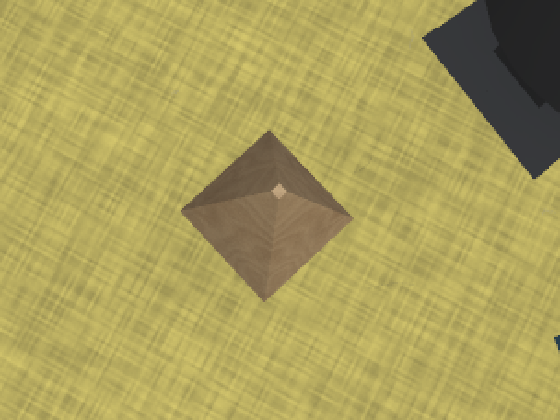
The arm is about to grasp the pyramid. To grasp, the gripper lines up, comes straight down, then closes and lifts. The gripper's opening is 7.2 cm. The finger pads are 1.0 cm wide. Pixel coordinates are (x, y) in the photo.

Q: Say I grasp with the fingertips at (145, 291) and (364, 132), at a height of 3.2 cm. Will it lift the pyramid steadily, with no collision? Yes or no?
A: Yes
